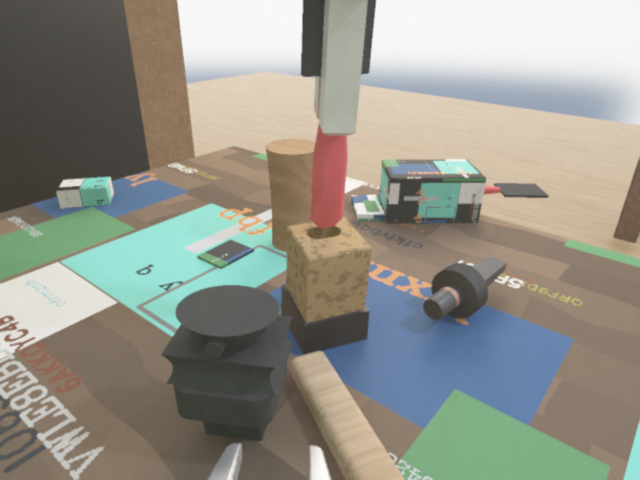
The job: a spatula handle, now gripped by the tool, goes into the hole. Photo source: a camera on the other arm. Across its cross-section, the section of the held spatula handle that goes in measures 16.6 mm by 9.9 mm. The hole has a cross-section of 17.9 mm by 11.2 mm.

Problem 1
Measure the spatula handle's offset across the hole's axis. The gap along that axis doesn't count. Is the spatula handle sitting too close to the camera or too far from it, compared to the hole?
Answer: Too far

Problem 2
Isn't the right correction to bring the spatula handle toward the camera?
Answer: Yes

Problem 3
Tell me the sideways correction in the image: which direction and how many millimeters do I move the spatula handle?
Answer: Left, 0.9 mm

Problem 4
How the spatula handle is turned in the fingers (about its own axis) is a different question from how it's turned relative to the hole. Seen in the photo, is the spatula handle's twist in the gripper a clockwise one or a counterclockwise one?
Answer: It's a counterclockwise twist.

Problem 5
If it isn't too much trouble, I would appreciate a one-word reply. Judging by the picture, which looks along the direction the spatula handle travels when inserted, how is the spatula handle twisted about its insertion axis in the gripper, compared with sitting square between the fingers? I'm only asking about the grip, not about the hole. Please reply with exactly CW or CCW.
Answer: CCW
